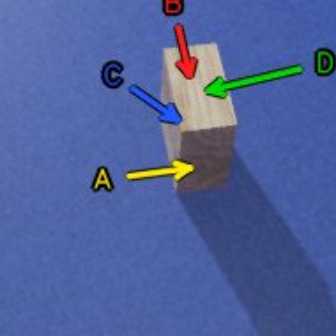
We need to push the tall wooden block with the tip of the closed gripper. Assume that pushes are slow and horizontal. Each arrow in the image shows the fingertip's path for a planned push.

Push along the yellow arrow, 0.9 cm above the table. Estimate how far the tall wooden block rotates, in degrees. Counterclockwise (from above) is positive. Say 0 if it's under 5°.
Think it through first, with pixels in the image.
The push goes from [128, 176] to [189, 168].
In the image, it goes mostly right.
The center of mass is at [195, 119]. Projected to the push's height, it's at [192, 142].
The push's line passes below the center of mass.
Pushing right, below the center of mass, turns it counterclockwise.
Answer: 28
